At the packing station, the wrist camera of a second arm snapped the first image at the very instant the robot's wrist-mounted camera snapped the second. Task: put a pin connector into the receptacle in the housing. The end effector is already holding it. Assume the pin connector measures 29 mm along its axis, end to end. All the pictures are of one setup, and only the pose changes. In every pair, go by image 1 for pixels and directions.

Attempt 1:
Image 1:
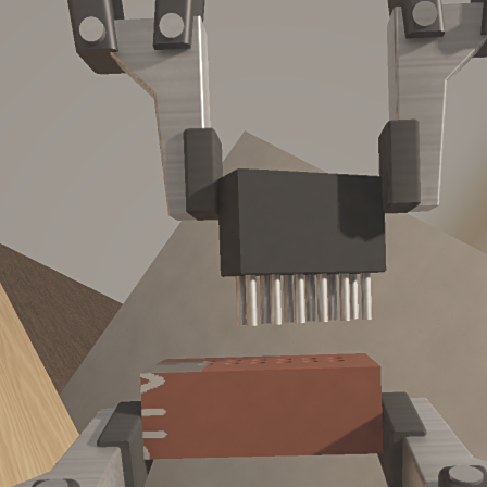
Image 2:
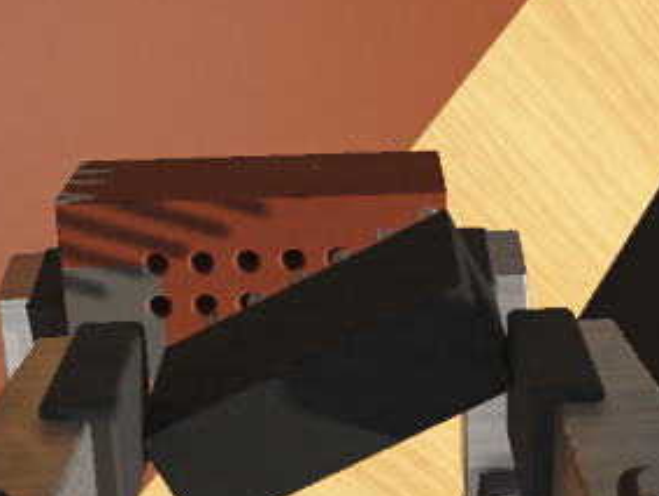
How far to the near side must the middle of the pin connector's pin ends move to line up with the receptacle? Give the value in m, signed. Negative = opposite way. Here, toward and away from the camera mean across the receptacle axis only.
0.0020

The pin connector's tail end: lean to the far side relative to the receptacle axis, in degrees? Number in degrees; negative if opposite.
0

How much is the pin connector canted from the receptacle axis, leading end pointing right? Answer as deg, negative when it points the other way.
0

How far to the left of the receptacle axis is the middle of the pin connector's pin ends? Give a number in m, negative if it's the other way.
-0.0071

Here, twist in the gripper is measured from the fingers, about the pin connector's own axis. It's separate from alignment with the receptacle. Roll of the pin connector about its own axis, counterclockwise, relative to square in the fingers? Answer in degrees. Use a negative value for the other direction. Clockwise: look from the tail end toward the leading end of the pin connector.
26

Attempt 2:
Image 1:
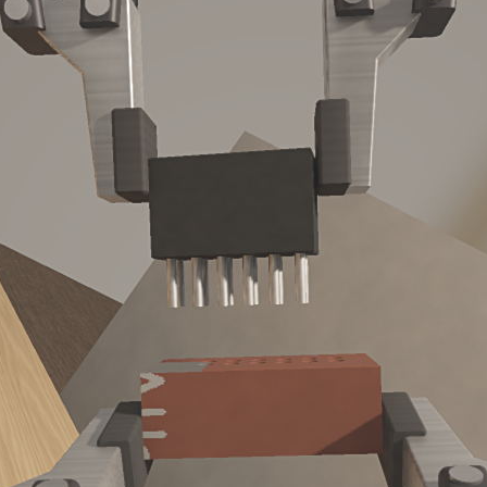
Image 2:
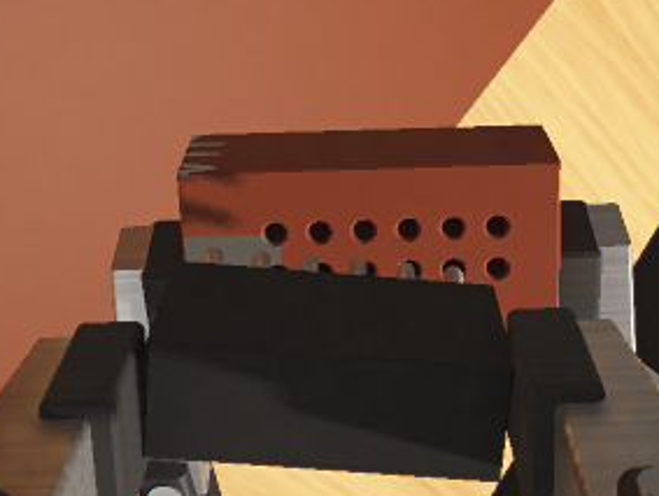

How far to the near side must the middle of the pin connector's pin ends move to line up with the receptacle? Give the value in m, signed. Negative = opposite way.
0.0007

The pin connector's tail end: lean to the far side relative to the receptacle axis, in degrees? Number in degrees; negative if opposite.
0

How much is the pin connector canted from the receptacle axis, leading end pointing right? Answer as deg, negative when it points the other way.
0

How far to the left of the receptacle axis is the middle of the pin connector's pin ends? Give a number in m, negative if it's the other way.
0.0061

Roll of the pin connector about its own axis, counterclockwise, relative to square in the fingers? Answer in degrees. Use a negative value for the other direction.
-7

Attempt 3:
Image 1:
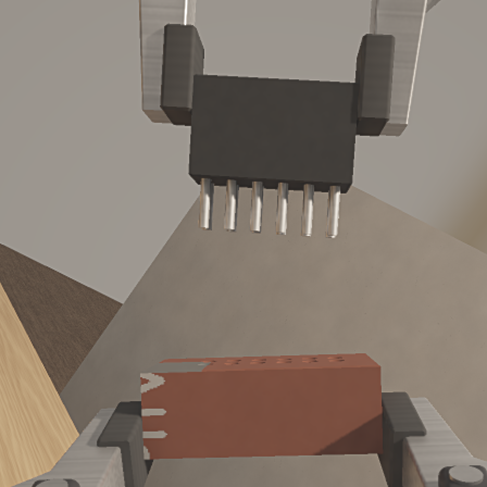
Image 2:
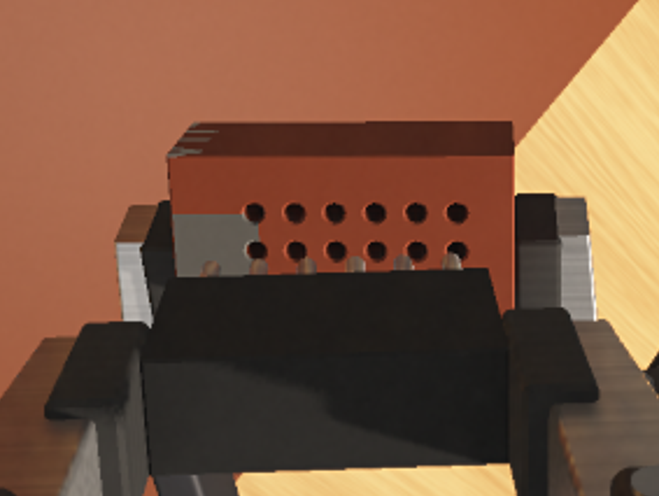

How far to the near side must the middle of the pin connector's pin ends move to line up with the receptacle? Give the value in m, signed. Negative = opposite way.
0.0028

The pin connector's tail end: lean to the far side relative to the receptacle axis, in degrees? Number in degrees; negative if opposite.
-1

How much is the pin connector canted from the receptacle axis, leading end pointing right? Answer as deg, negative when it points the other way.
-5

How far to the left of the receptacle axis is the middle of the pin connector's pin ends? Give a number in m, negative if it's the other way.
-0.0002

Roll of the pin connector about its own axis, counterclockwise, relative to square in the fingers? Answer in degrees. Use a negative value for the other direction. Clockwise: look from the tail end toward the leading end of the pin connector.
0

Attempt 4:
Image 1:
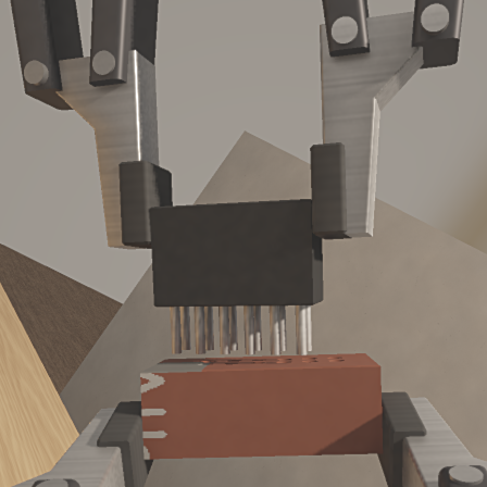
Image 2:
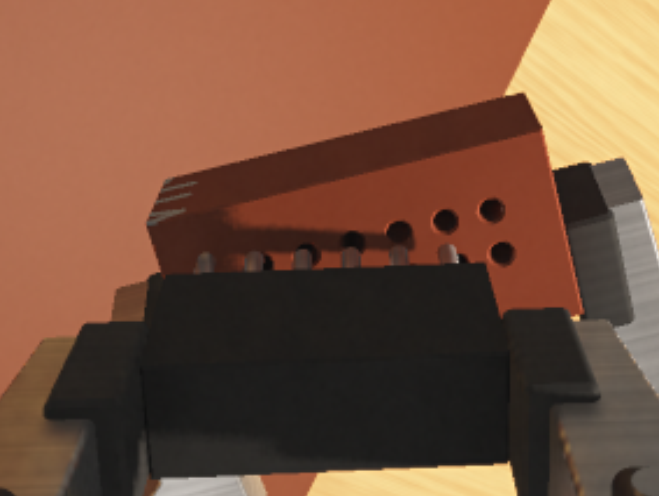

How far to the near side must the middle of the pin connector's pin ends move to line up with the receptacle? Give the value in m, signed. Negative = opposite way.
0.0005

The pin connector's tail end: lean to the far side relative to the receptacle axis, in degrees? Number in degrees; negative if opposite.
-3

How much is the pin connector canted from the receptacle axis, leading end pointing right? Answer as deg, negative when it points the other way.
0

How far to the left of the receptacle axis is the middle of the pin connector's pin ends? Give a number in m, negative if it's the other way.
0.0059

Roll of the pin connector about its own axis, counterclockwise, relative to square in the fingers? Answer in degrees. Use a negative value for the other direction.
0

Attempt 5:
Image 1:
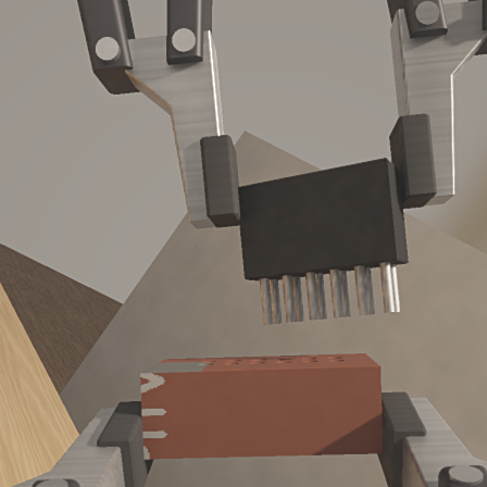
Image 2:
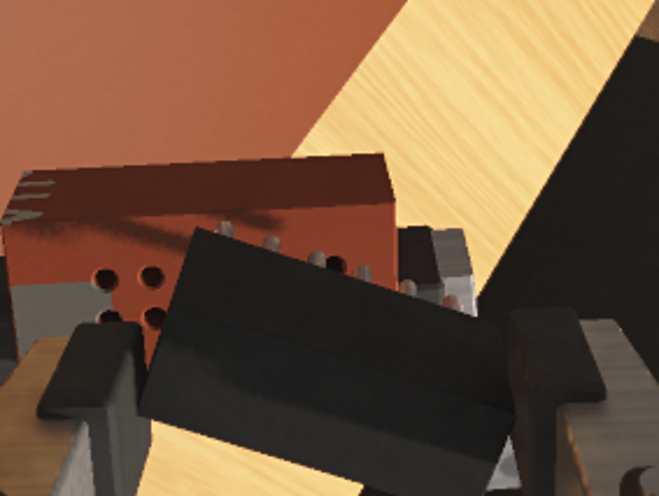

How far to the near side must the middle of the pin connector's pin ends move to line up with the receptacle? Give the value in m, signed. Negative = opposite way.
0.0039

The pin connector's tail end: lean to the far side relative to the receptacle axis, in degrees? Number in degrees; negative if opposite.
3

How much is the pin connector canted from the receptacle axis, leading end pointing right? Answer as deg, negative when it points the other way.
4

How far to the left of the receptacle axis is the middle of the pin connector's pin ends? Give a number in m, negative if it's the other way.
-0.0121

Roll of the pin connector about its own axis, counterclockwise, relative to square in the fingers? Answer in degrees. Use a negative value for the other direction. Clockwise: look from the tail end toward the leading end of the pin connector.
-21
